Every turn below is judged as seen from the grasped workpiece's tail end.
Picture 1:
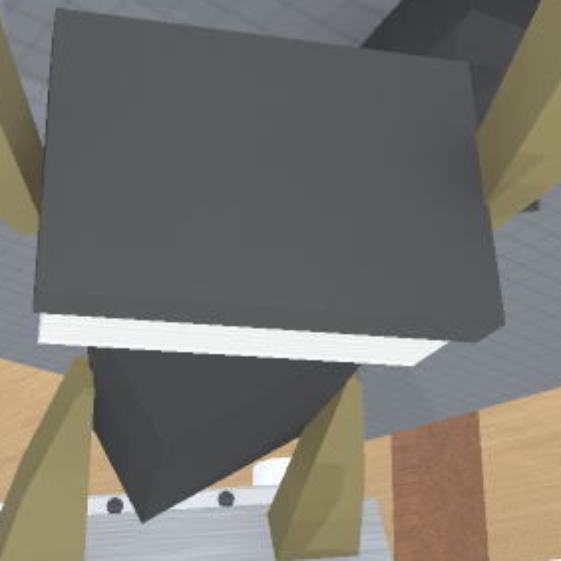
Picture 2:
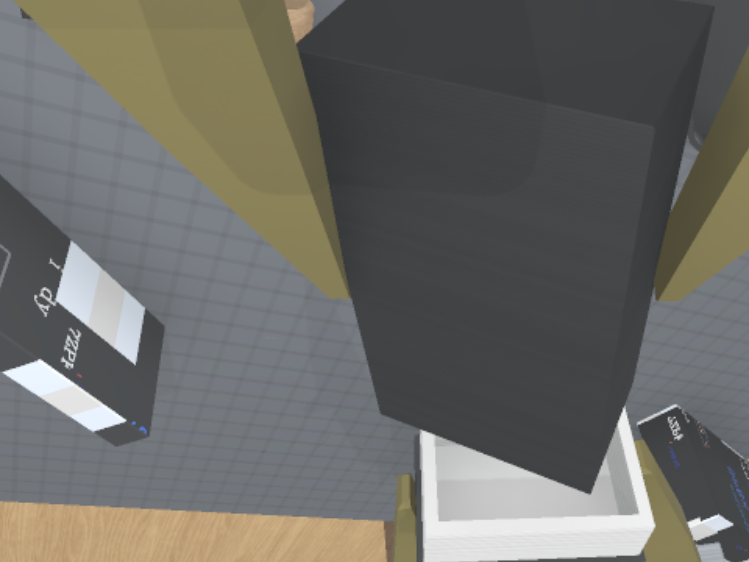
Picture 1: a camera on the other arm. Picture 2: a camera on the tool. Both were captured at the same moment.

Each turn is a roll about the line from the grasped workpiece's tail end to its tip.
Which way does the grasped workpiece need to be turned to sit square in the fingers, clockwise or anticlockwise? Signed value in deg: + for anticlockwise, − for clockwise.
24
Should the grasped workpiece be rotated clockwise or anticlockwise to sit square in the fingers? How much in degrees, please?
Anticlockwise, 24°
